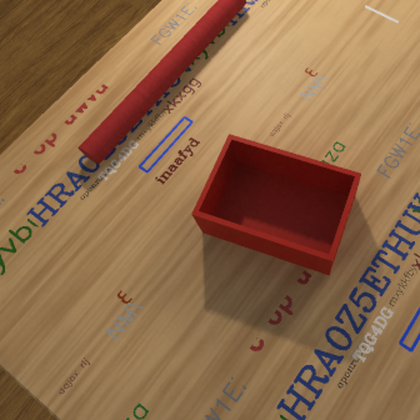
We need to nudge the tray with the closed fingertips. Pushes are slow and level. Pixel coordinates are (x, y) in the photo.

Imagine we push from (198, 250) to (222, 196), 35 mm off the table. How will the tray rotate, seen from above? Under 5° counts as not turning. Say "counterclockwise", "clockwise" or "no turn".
clockwise
